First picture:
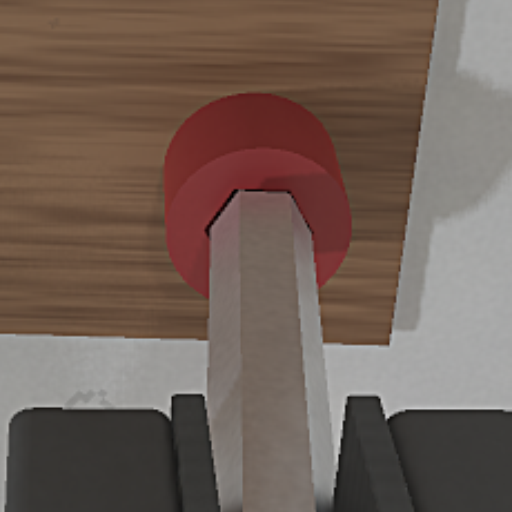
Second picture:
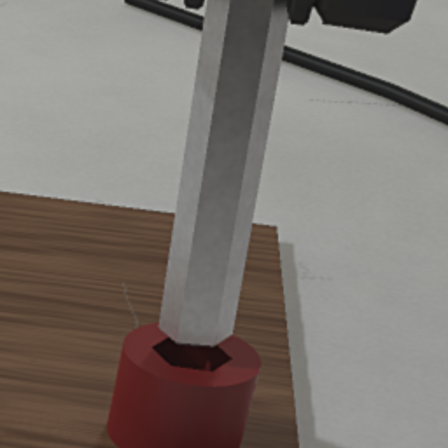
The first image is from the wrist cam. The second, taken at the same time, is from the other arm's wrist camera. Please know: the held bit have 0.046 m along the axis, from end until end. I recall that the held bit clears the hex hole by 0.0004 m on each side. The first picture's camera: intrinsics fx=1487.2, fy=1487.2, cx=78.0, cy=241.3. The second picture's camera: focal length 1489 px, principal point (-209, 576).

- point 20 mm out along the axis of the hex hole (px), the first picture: (280, 384)
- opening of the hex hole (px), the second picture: (191, 353)
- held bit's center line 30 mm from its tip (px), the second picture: (243, 38)
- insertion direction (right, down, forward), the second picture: [-0.05, 0.80, 0.60]

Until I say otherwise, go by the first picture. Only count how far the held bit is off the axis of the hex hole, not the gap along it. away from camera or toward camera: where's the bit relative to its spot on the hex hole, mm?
toward camera, 1.2 mm
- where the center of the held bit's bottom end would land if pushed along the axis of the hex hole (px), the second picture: (191, 347)
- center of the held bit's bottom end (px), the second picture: (194, 334)

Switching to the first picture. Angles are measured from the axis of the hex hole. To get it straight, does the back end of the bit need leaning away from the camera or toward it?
Away from the camera

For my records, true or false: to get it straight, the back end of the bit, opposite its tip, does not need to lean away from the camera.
False
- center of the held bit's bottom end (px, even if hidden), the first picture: (260, 227)
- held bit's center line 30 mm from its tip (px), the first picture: (270, 471)
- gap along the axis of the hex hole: 1.5 mm

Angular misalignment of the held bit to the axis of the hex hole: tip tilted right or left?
right
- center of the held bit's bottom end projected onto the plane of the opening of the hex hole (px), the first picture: (259, 218)
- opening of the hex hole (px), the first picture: (258, 231)
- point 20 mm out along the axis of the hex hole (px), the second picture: (234, 167)
